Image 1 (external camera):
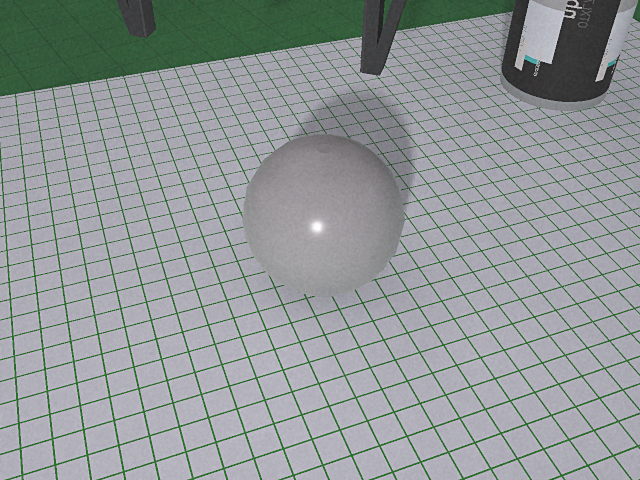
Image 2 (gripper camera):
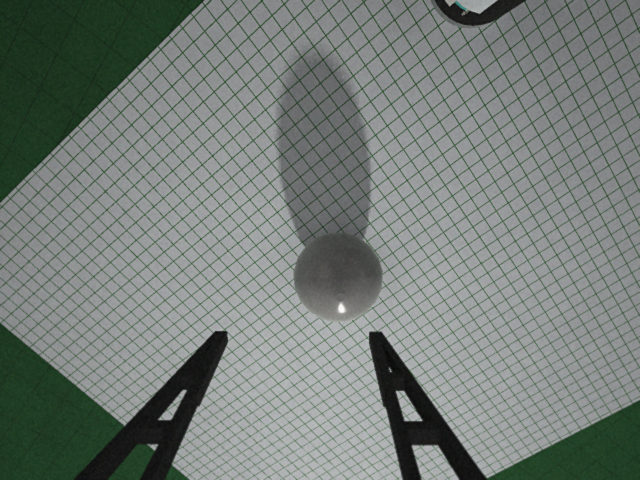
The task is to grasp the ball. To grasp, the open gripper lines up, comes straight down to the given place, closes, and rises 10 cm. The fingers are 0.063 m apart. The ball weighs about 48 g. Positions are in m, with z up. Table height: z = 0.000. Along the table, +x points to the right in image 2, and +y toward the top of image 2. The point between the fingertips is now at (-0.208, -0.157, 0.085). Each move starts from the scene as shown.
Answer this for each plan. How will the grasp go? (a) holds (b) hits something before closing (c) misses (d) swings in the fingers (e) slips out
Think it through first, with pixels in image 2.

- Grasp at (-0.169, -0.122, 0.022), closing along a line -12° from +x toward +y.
Open fingertips: (318, 213) and (421, 236)
Their height above the table: 0.022 m
Way in: clear.
Between the pads: nothing. They close 0.005 m to the side of it.
Answer: c

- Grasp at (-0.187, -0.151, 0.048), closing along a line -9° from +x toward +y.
Open fingertips: (284, 280) and (398, 296)
Their height above the table: 0.048 m
Way in: clear.
The fingers overlap it by 0.006 m from their tips.
They meet a corner or a slope.
That's too steep for friction to hold.
Answer: e

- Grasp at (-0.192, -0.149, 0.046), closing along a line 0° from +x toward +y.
Open fingertips: (275, 282) and (390, 282)
Their height above the table: 0.046 m
Way in: clear.
The fingers overlap it by 0.008 m from their tips.
They meet a corner or a slope.
That's too steep for friction to hold.
Answer: e

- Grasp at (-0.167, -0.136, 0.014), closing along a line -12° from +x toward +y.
Open fingertips: (321, 231) and (418, 252)
Their height above the table: 0.014 m
Way in: a finger hits the ball at (320, 247).
Answer: b

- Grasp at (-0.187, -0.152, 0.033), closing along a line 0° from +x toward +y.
Open fingertips: (286, 278) and (393, 278)
Their height above the table: 0.033 m
Way in: clear.
The fingers overlap it by 0.020 m from their tips.
Width at the pads: 0.050 m
Once gripped, the pads press on it about 10° from head-on.
Weight: about 48 g
Center of mass: (337, 276), 0.002 m horizontally from the middle of where it's gripped
The pads can hold that.
Answer: a
